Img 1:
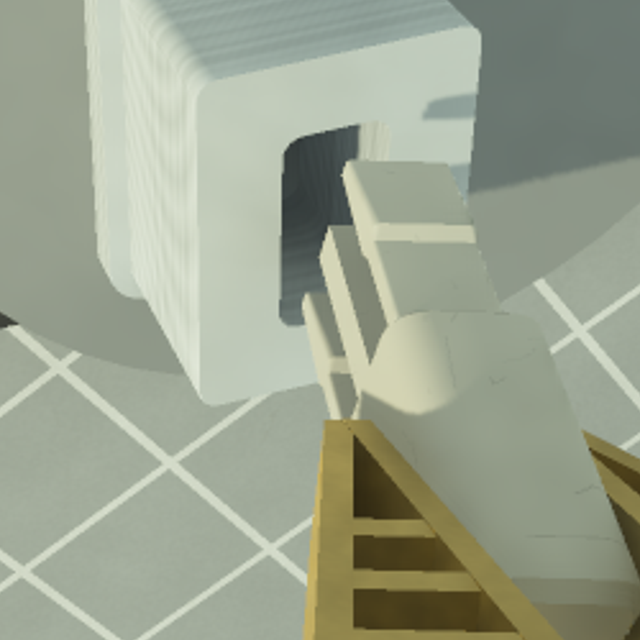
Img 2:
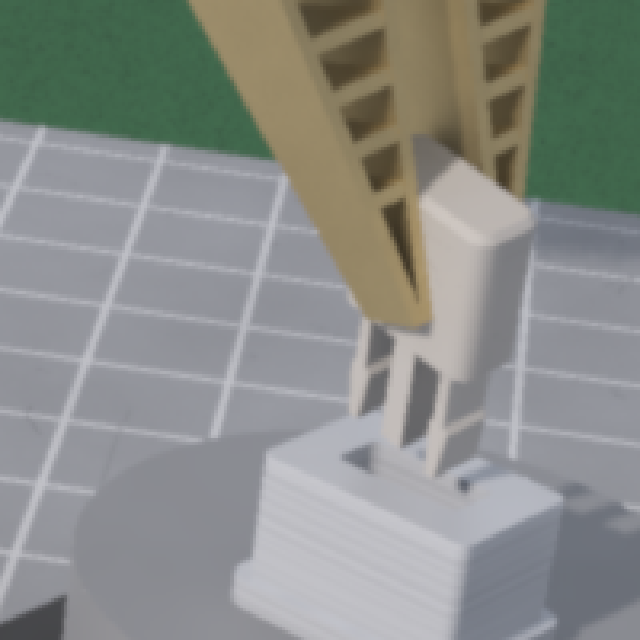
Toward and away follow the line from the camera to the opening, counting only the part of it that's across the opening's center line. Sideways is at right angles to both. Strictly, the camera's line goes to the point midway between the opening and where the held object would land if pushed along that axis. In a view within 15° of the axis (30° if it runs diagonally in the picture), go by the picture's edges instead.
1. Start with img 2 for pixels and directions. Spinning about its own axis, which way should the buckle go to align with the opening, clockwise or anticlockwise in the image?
It should go anticlockwise.
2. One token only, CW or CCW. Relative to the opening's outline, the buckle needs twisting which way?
CCW
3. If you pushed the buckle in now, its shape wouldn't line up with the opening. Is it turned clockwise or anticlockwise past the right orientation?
It's turned clockwise past it.
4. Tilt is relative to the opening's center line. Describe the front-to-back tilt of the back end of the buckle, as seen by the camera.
Leaning toward the camera
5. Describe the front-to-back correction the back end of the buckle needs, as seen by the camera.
Leaning away from the camera
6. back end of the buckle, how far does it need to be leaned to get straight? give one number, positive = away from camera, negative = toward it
+15°
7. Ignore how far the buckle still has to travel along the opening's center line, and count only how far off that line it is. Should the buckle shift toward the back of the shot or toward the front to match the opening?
Toward the front
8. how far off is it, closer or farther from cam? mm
farther, 2 mm
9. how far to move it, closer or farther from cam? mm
closer, 2 mm
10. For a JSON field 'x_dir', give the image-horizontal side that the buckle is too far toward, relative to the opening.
left
